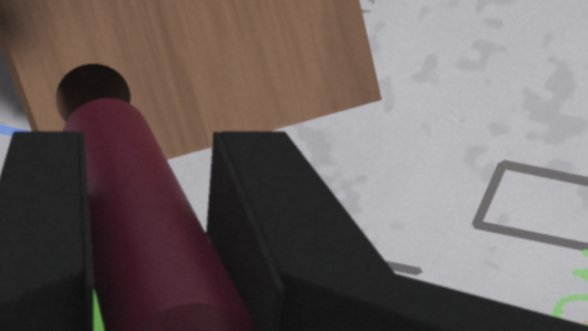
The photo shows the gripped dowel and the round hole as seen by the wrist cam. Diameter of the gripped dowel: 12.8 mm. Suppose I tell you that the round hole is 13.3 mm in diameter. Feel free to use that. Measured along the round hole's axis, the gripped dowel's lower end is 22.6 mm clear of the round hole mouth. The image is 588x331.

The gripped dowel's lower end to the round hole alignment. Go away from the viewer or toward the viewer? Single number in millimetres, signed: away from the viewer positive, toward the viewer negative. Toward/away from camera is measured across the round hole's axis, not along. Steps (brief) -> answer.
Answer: Tip at (103, 135), round hole at (93, 98)
Gap along the axis ≈ 22.6 mm
Pushed straight in, it lands at (95, 78)
Its miss has a component of 19.3 px toward the viewer
Scale that way ≈ 5.31 px/mm
Offset = 19.3 / 5.31 = 3.6 mm
=> +3.6

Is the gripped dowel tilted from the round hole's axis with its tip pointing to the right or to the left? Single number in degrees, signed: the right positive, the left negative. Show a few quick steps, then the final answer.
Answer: Tip at (103, 135)
30 mm back along its center line: (151, 261)
If it were straight, that would be at (122, 261)
The difference has a component of 28.9 px to the right
At about 9.68 px/mm, that's 28.9 / 9.68 = 3.0 mm
Its tail end leans asin(3.0 / 30) = 6° that way, so its tip points to the left
=> -6

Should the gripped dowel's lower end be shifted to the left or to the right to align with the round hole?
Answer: left
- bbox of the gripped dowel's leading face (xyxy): [69, 103, 137, 166]
